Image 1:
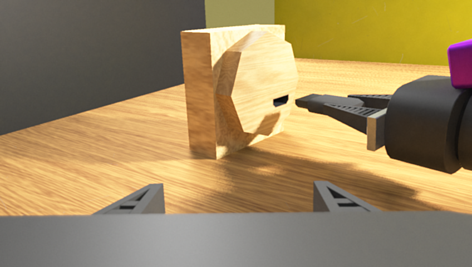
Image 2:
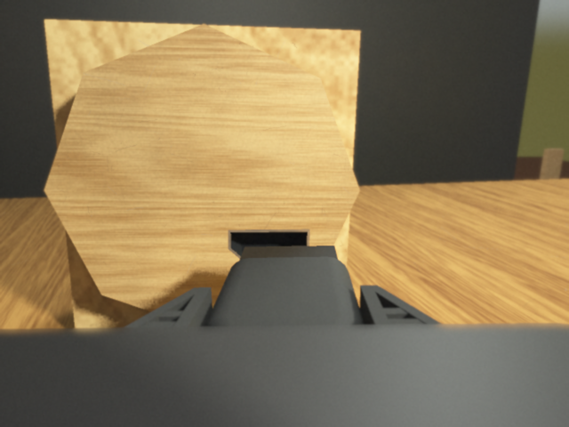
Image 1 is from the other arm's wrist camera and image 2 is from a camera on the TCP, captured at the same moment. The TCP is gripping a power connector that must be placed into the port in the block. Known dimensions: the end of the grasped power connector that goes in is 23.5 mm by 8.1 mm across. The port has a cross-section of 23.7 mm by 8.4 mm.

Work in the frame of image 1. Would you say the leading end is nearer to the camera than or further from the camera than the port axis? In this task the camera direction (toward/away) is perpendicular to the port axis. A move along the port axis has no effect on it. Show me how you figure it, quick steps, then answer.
Image 1: leading end at (303, 100), port at (281, 101)
Image 2: leading end at (289, 260), port at (269, 244)
Let g be the gap along the axis, d the offset away from image 1's camera, and s the offset downward in image 1
s ≈ -3.9 mm
In image 1 it looks 19.7 mm out along the axis: 0.82 g + 0.58 d = 19.7
In image 2 it looks 4.5 mm across the axis (right is positive): 0.87 d - 0.5 s = 4.5
Solving: g = 22.0 mm, d = 2.9 mm
Answer: Further
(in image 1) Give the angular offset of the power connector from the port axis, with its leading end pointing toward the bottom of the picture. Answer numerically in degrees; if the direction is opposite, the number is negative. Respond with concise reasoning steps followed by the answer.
Leading end at (303, 100)
10 mm back along its center line: (312, 102)
If it were straight, that would be at (313, 102)
The difference has a component of 0.0 px toward the top of the picture
At about 1.17 px/mm, that's 0.0 / 1.17 = 0.0 mm
Its tail end leans asin(0.0 / 10) = 0° that way
Answer: 0
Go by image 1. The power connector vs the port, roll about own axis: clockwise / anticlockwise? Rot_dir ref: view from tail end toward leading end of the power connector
Anticlockwise
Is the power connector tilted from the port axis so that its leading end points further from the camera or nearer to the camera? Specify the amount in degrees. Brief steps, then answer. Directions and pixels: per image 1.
Leading end at (303, 100)
10 mm back along its center line: (312, 102)
If it were straight, that would be at (313, 102)
The difference has a component of 0.8 px nearer to the camera
At about 0.6 px/mm, that's 0.8 / 0.6 = 1.3 mm
Its tail end leans asin(1.3 / 10) = 7° that way, so its leading end points further from the camera
Answer: Further, 7°
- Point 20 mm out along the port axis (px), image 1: (299, 104)
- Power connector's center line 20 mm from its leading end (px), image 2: (287, 288)
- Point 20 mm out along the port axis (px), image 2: (274, 268)
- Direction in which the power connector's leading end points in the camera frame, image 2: [0.03, -0.21, 0.98]
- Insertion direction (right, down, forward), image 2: [-0.10, -0.25, 0.96]
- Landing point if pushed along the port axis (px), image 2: (282, 235)
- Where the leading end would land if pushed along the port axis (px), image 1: (283, 97)
